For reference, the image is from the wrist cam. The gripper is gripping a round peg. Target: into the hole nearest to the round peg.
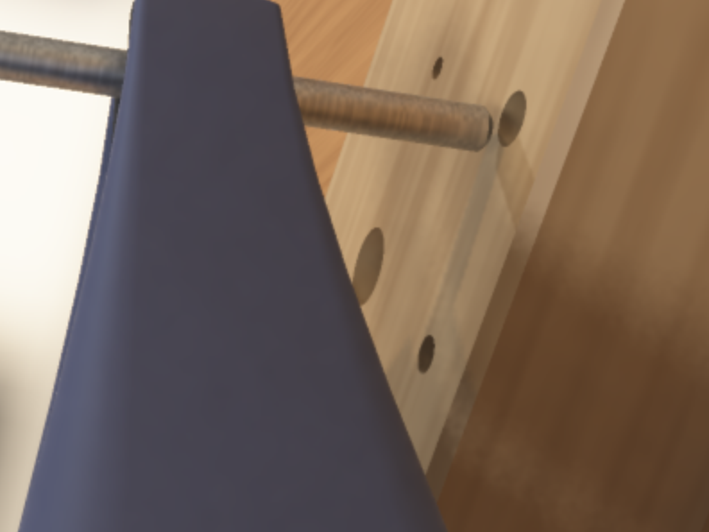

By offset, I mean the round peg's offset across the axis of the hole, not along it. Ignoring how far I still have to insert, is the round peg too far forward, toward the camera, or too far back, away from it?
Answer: It's too far back.
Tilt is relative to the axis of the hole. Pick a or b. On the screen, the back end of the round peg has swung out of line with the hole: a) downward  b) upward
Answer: a
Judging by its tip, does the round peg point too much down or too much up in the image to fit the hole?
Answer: up
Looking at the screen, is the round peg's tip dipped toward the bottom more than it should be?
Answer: No
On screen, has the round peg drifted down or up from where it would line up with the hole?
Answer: Down
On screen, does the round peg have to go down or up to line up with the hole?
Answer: Up
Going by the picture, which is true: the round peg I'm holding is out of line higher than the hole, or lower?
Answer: lower
